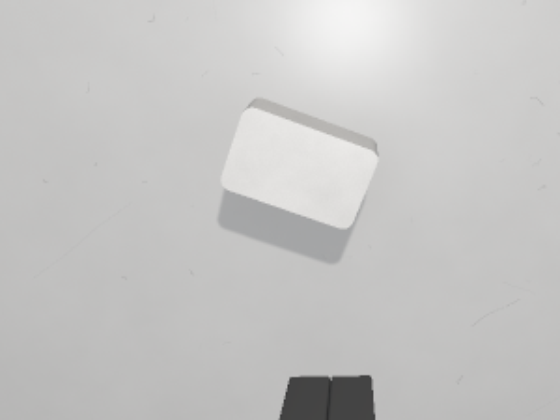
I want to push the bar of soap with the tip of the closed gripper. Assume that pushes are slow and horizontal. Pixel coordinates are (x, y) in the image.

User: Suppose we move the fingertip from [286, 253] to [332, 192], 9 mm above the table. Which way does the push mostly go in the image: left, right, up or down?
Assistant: up

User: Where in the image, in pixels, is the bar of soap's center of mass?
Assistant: [301, 163]

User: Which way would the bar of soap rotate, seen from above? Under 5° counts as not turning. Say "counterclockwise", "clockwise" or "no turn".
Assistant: counterclockwise
